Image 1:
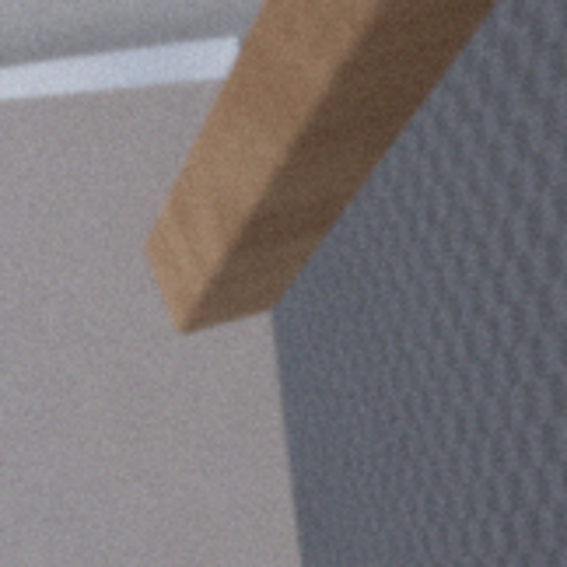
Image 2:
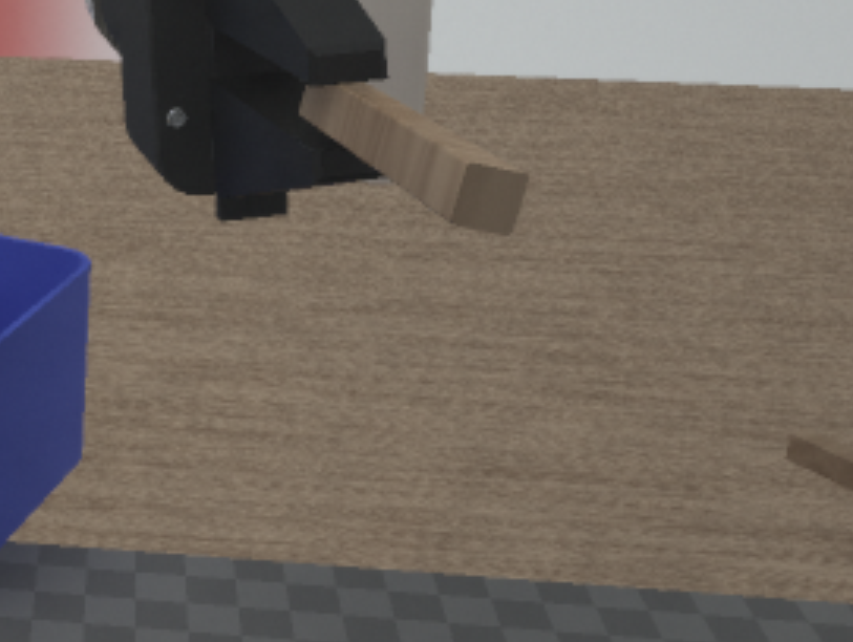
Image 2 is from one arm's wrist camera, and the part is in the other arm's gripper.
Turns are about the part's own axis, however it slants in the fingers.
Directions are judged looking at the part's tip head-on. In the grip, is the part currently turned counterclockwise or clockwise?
Clockwise
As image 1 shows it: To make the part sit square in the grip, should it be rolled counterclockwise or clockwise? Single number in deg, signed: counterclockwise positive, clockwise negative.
-18
